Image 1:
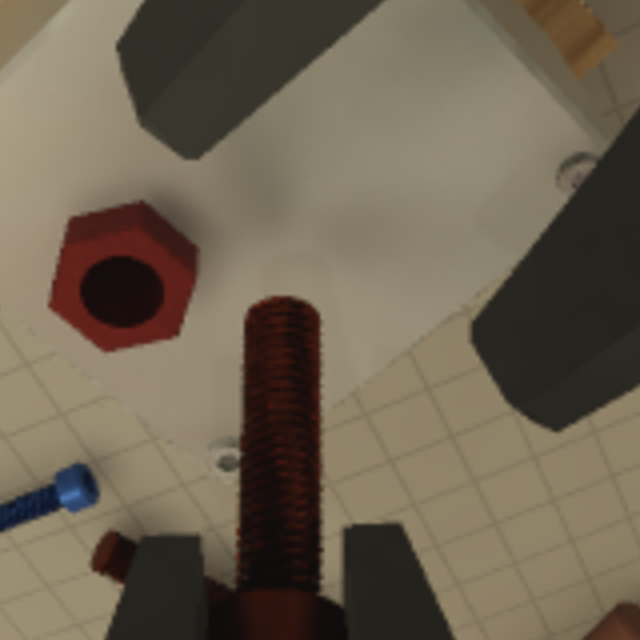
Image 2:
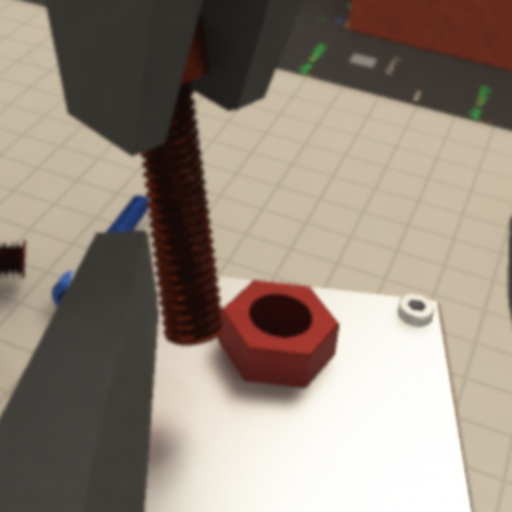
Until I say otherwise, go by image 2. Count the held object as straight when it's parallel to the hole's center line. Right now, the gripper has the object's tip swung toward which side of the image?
Right
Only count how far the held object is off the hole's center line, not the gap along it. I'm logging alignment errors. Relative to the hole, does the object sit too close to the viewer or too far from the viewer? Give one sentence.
It sits too close to the viewer.
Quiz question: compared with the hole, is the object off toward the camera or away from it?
Toward it
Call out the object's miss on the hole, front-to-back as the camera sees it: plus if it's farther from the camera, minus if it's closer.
-15.6 mm
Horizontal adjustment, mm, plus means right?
13.8 mm
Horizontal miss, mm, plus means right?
-13.8 mm
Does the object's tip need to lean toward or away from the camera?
It needs to lean away from the camera.
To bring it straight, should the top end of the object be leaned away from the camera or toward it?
Lean it 16 degrees toward the camera.
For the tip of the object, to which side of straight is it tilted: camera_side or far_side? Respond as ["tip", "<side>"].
["tip", "camera_side"]
